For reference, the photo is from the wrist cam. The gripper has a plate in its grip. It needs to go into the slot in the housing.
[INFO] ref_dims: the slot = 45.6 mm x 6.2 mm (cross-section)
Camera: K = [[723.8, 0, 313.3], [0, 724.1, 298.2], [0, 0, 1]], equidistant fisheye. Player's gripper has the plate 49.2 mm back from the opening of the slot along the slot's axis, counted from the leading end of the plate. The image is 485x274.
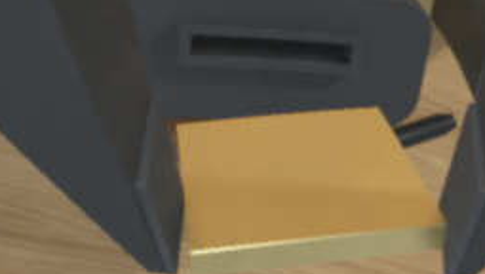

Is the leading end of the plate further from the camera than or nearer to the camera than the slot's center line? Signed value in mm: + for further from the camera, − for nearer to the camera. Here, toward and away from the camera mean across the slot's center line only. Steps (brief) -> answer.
Leading end at (279, 125), slot at (271, 49)
Gap along the axis ≈ 49.2 mm
Pushed straight in, it lands at (271, 45)
Its miss has a component of 3.8 px nearer to the camera
Scale that way ≈ 3.25 px/mm
Offset = 3.8 / 3.25 = 1.2 mm
So: -1.2
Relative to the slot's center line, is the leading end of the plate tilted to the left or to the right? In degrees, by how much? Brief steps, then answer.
Leading end at (279, 125)
30 mm back along its center line: (305, 200)
If it were straight, that would be at (286, 200)
The difference has a component of 18.8 px to the right
At about 5.31 px/mm, that's 18.8 / 5.31 = 3.5 mm
Its tail end leans asin(3.5 / 30) = 7° that way, so its leading end points to the left
So: 7° left
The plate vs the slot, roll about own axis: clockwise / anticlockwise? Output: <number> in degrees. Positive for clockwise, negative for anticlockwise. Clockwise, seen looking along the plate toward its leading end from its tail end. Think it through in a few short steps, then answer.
Across its leading end, its midline runs from (177, 136) to (376, 118)
Matched to the slot, that would run from (177, 127) to (375, 126)
So it's rolled about 6° anticlockwise
So: -6
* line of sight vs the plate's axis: 30°
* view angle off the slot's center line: 22°
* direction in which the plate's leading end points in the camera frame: [-0.20, -0.66, 0.72]
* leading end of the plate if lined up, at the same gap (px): (278, 130)
